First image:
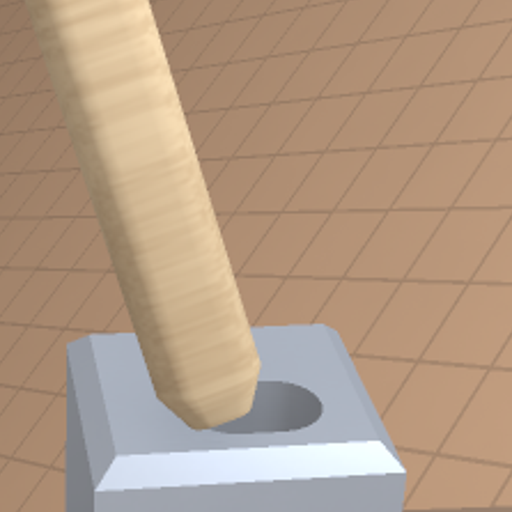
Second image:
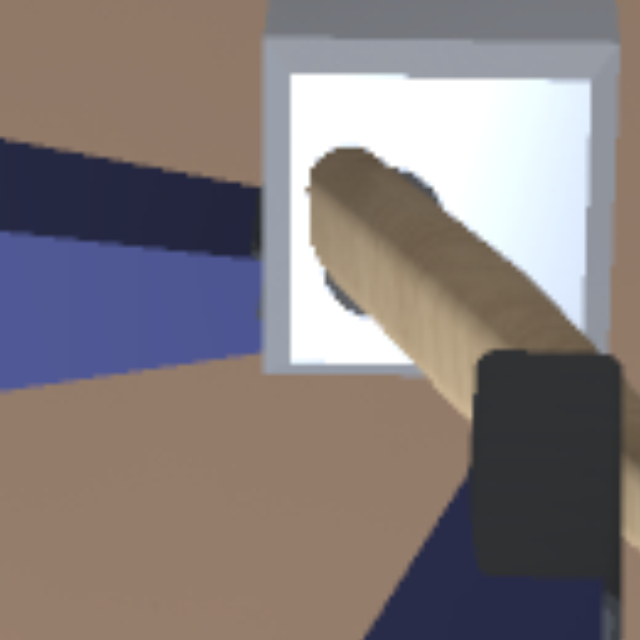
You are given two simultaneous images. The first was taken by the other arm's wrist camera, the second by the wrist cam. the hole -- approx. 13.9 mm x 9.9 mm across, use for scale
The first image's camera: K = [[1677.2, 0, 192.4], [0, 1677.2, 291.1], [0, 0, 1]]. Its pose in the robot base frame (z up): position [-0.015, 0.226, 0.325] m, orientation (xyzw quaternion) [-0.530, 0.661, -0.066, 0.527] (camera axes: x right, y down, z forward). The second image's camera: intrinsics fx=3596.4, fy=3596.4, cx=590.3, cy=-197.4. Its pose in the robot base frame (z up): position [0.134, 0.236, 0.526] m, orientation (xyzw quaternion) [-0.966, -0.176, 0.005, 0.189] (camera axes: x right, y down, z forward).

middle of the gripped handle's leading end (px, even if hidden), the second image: (341, 204)
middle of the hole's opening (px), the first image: (254, 406)
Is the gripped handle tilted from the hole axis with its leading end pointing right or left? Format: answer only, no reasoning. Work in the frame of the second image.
left
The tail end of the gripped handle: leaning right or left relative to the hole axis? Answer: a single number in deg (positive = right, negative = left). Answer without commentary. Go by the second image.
+10
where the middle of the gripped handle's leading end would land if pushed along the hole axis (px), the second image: (342, 197)
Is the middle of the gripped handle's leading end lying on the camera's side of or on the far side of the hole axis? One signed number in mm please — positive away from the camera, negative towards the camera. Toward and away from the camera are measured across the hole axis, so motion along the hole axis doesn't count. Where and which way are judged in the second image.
-4
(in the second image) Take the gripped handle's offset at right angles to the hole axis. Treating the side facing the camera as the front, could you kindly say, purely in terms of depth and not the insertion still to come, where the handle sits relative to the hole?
In front of it
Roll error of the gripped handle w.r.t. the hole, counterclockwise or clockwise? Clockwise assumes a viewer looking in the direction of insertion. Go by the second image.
counterclockwise
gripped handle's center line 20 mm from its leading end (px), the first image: (160, 228)
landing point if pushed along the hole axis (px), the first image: (219, 426)
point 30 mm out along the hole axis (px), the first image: (271, 127)
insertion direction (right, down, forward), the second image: [-0.03, -0.34, 0.94]
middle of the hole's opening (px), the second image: (383, 243)
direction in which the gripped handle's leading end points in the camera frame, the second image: [-0.23, -0.04, 0.97]
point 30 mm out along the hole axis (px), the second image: (373, 428)
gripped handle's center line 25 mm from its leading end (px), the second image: (397, 255)
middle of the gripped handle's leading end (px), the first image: (220, 416)
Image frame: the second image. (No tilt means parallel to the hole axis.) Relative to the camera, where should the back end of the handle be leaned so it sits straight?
Away from the camera
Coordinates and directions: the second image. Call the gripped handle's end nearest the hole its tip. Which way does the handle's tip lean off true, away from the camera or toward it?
Away
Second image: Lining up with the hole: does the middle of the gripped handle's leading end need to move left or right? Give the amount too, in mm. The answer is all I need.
4 mm right
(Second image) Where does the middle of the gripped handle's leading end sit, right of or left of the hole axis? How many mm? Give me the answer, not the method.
4 mm left
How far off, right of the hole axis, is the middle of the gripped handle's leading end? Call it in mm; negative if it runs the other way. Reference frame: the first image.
-3
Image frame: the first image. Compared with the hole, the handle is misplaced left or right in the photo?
Left
